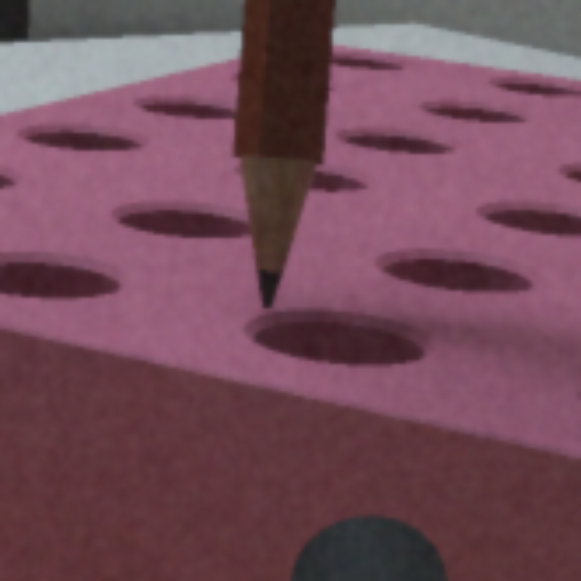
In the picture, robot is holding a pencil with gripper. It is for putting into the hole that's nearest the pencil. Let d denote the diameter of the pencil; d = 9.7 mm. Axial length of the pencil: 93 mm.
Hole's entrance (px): (339, 336)
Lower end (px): (267, 307)
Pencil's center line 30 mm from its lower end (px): (288, 24)
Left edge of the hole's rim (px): (253, 328)
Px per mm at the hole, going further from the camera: 2.7
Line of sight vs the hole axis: 74.1 degrees
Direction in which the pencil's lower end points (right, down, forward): [-0.08, 0.99, -0.06]
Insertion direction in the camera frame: [-0.07, 0.98, 0.19]

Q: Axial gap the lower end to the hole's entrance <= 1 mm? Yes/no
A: Yes
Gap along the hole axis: 0.7 mm
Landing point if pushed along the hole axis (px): (266, 313)

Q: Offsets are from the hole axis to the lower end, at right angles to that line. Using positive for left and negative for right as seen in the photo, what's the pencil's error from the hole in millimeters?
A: +7.7 mm

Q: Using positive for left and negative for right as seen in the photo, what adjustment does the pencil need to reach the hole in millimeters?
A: -7.7 mm

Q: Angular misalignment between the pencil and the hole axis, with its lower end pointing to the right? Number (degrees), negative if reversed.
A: 0.8

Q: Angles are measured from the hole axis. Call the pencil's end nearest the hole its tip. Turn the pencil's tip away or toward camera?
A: away

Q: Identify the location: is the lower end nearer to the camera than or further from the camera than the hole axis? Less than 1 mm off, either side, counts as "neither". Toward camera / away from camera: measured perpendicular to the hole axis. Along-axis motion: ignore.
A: Further

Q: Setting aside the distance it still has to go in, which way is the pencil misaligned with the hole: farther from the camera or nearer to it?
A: Farther
